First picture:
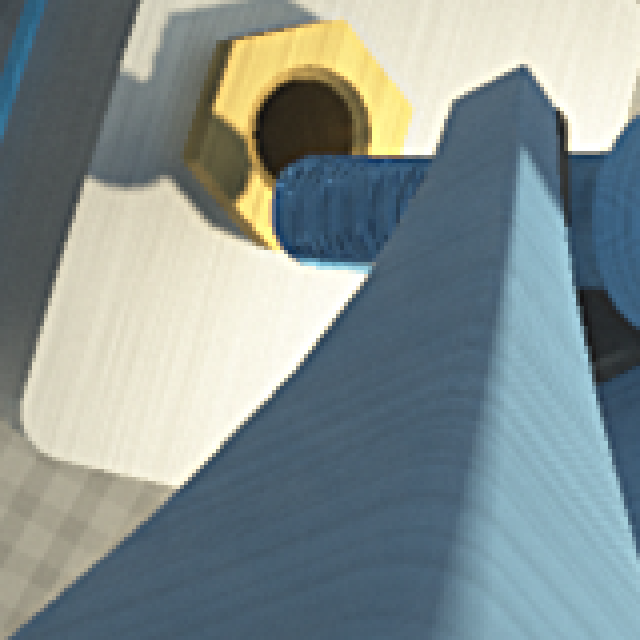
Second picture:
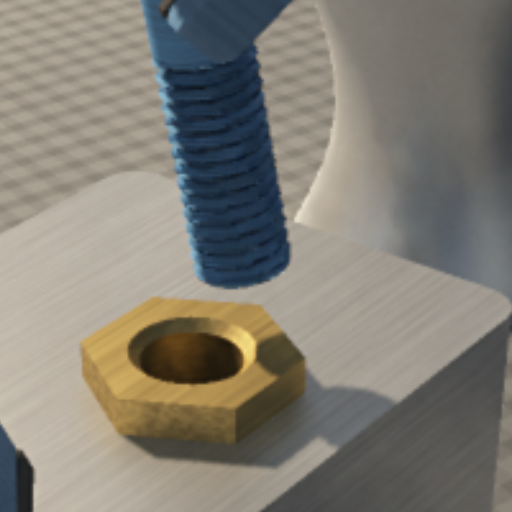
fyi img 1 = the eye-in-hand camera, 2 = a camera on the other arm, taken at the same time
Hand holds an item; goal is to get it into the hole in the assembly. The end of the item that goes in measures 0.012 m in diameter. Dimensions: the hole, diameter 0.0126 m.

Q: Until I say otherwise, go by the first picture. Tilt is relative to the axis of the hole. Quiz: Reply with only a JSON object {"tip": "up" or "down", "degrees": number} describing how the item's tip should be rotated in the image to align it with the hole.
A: {"tip": "up", "degrees": 4}
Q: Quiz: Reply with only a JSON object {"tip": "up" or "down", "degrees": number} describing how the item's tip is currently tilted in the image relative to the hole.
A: {"tip": "down", "degrees": 4}
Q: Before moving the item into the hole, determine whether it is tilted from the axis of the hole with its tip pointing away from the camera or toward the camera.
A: toward
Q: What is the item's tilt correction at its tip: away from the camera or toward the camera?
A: The tip needs 9° away from the camera.
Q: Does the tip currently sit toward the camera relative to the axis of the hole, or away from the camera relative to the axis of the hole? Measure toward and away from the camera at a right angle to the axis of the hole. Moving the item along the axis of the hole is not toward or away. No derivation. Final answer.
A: toward
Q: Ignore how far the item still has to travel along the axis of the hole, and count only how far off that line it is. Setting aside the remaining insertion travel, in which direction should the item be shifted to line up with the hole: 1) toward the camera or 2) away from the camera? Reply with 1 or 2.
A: 2
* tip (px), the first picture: (313, 212)
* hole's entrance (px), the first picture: (310, 134)
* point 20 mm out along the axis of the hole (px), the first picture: (403, 140)
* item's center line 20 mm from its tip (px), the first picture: (440, 216)
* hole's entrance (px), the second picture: (191, 349)
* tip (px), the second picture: (243, 265)
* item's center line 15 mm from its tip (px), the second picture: (222, 153)
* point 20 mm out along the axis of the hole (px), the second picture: (190, 199)
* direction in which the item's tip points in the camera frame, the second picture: [0.21, 0.86, 0.47]
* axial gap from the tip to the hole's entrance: 8.0 mm
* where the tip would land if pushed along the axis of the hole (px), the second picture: (243, 323)
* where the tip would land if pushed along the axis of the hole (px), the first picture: (280, 207)
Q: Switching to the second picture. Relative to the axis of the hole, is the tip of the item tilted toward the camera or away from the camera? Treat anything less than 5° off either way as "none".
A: none
